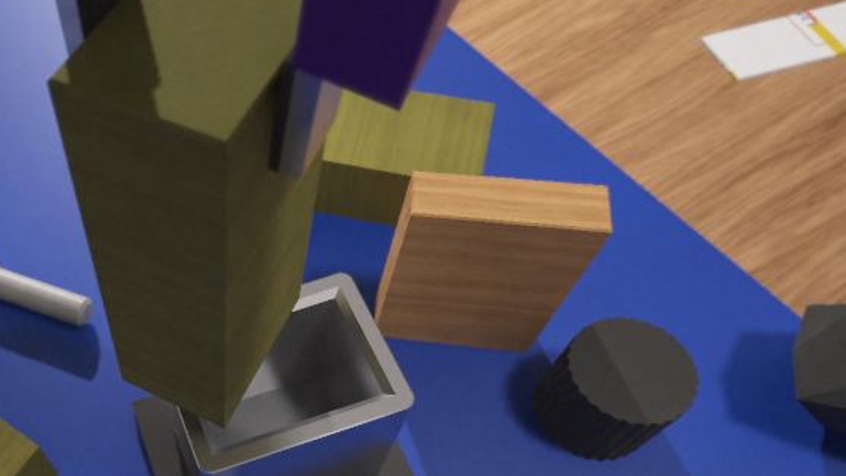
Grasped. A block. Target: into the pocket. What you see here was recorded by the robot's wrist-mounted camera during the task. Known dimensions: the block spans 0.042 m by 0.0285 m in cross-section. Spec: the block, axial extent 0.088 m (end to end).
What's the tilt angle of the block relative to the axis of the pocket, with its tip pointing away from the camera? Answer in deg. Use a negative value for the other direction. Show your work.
If it were straight, the block would be seen about 30° from end-on
It's seen about 32° from end-on
Its rear end leans 32 - 30 = 2° further from the camera, so its tip points nearer to the camera
Answer: -2

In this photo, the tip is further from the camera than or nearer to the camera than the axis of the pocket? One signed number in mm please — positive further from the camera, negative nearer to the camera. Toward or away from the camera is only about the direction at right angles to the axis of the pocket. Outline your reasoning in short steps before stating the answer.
Tip at x=212, y=339, pocket at x=279, y=366
Gap along the axis ≈ 7.3 mm
Pushed straight in, it lands at x=214, y=353
Its miss has a component of 13.6 px further from the camera
Scale that way ≈ 3.37 px/mm
Offset = 13.6 / 3.37 = 4.0 mm
Answer: 4.0

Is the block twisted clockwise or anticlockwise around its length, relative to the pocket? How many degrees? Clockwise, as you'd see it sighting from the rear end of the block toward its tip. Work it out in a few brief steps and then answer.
Across its tip, its midline runs from x=165, y=318 to x=261, y=360
Matched to the pocket, that would run from x=195, y=296 to x=231, y=384
So it's rolled about 43° anticlockwise
Answer: 43° anticlockwise

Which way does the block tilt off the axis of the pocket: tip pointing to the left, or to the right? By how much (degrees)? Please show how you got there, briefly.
Tip at x=212, y=339
50 mm back along its center line: x=210, y=202
If it were straight, that would be at x=202, y=207
The difference has a component of 8.0 px to the right
At about 5.19 px/mm, that's 8.0 / 5.19 = 1.5 mm
Its rear end leans asin(1.5 / 50) = 2° that way, so its tip points to the left
Answer: 2° left

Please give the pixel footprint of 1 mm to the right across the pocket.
3.9

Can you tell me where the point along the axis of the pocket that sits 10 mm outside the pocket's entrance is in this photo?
x=281, y=347

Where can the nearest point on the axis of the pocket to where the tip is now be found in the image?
x=280, y=352
